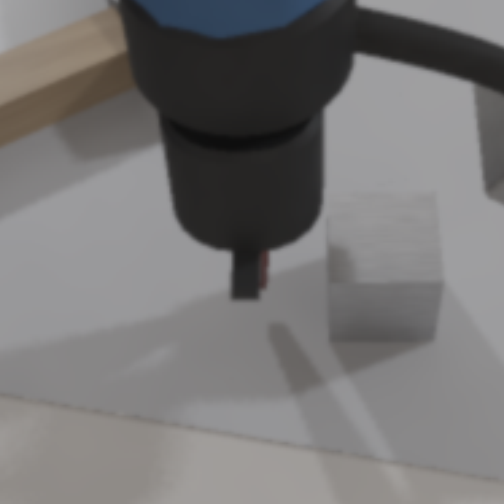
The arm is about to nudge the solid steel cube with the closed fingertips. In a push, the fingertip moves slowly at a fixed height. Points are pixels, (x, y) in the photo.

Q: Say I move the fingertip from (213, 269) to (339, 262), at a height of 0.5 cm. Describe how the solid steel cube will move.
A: It slides, and turns clockwise by about 5° (seen from above).
